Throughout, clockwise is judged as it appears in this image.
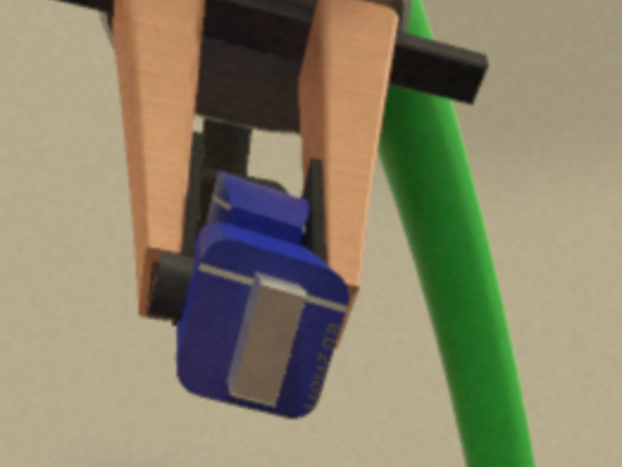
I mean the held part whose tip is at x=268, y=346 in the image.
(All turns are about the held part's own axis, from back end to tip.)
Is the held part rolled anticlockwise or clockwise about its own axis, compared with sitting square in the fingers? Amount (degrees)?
Clockwise, 6 deg
